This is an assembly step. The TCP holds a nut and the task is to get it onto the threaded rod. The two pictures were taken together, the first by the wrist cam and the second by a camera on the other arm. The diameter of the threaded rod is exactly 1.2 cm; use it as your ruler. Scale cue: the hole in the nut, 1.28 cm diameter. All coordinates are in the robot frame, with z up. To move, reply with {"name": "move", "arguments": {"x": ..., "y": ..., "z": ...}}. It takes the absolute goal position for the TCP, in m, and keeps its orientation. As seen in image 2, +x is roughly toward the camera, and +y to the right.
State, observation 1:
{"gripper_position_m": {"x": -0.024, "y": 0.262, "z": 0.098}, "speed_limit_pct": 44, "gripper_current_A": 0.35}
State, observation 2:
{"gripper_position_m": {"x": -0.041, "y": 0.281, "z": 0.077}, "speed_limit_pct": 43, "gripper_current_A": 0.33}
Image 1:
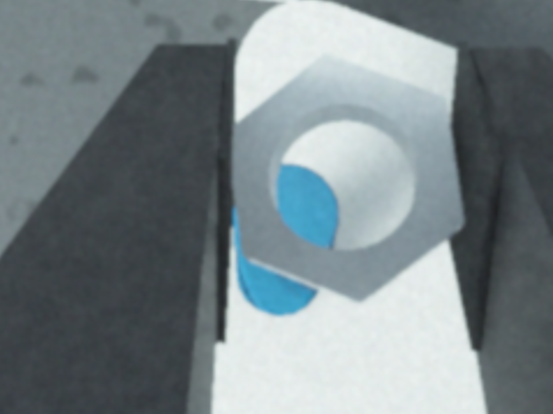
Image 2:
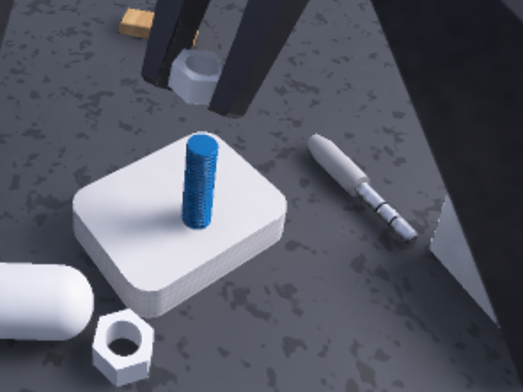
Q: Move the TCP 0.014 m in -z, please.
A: {"name": "move", "arguments": {"x": -0.041, "y": 0.281, "z": 0.063}}
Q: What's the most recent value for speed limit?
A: 43%
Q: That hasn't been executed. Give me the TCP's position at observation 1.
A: {"x": -0.024, "y": 0.262, "z": 0.098}
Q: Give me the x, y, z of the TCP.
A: {"x": -0.041, "y": 0.281, "z": 0.077}
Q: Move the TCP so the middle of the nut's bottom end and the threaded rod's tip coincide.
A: {"name": "move", "arguments": {"x": -0.036, "y": 0.284, "z": 0.055}}
